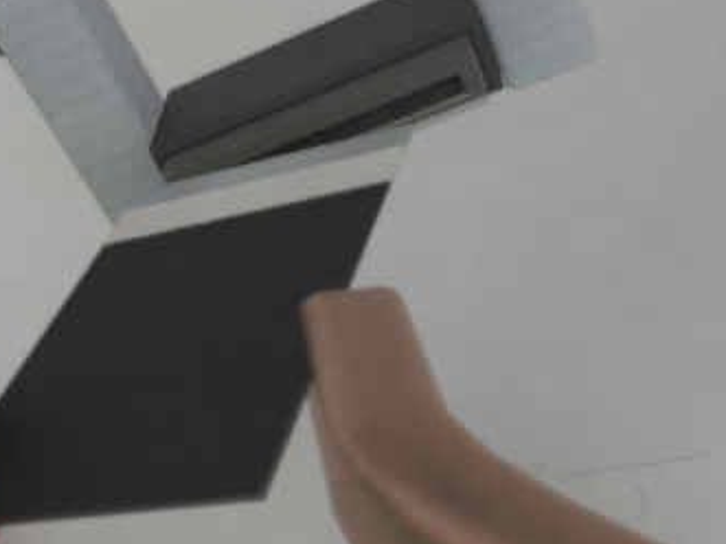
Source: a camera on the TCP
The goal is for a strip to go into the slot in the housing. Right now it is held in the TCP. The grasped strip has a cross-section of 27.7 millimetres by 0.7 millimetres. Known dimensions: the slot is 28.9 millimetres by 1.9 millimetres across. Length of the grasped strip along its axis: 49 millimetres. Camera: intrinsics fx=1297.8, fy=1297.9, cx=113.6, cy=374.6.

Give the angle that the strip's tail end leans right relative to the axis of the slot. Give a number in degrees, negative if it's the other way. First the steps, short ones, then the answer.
Tip at (268, 162)
30 mm back along its center line: (163, 350)
If it were straight, that would be at (244, 328)
The difference has a component of 80.5 px left
At about 13.48 px/mm, that's 80.5 / 13.48 = 6.0 mm
Its tail end leans asin(6.0 / 30) = 12° that way, so its tip points right
Answer: -12
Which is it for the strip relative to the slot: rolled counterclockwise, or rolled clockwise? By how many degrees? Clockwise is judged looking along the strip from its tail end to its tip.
3° clockwise
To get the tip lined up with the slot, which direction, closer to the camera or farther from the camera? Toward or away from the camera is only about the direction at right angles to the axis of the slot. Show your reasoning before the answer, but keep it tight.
Tip at (268, 162), slot at (319, 142)
Gap along the axis ≈ 9.4 mm
Pushed straight in, it lands at (273, 123)
Its miss has a component of 15.1 px closer to the camera
Scale that way ≈ 9.59 px/mm
Offset = 15.1 / 9.59 = 1.6 mm
Answer: farther
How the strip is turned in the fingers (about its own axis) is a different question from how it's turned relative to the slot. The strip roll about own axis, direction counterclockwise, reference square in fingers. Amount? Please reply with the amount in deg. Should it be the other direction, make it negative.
18
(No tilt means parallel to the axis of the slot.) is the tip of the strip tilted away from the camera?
no
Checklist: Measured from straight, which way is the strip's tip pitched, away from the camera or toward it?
The tip is pitched 6° toward the camera.
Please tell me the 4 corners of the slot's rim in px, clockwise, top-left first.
(183, 187), (458, 75), (465, 93), (191, 203)
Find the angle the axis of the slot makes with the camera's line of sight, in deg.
23
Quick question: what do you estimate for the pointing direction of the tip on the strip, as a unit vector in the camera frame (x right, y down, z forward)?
[0.35, -0.59, 0.73]
